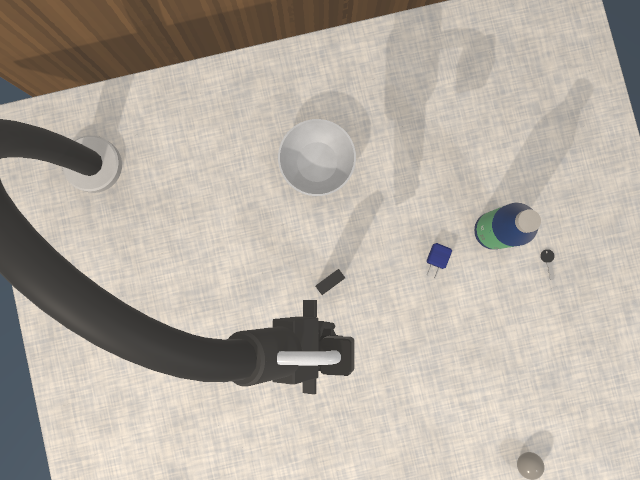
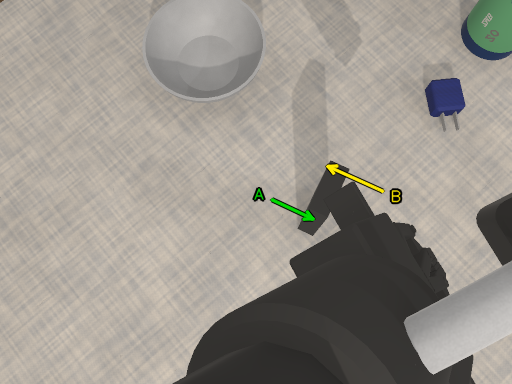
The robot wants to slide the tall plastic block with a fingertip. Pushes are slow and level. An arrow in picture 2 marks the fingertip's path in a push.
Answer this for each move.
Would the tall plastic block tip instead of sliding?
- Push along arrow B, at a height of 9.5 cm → Yes
